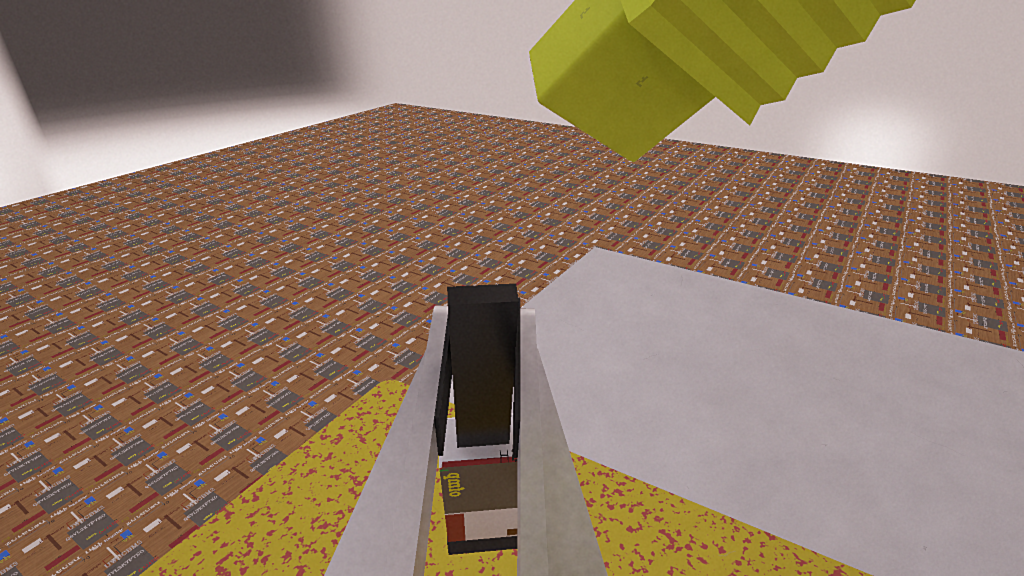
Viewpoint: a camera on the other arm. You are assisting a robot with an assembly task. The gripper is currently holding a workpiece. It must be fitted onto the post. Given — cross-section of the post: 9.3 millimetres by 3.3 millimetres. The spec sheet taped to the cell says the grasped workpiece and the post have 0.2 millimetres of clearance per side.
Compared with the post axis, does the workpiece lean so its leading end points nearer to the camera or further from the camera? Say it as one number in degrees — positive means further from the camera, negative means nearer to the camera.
4
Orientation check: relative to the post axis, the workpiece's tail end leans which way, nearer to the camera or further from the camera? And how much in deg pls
4 degrees nearer
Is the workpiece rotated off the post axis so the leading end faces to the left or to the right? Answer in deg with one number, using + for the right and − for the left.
-37
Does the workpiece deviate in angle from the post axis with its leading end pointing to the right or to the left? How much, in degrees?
37 degrees left
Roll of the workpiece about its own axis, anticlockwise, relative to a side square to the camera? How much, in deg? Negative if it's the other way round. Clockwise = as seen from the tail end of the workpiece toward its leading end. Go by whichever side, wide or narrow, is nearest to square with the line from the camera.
36
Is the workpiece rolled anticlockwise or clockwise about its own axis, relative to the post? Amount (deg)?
4 degrees anticlockwise
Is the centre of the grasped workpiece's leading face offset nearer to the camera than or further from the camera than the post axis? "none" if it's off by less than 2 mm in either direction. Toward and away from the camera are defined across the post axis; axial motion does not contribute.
further
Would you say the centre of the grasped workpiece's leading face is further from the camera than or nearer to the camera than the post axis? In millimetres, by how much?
2.8 mm further
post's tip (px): (482, 293)
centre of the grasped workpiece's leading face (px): (581, 109)
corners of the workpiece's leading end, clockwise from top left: (526, 50), (619, 115), (634, 165), (535, 103)
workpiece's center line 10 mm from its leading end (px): (657, 38)
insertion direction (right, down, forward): [-0.04, 0.70, 0.72]
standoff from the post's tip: 25.7 mm
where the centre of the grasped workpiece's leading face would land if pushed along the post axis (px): (558, 283)
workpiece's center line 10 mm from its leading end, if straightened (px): (595, 9)
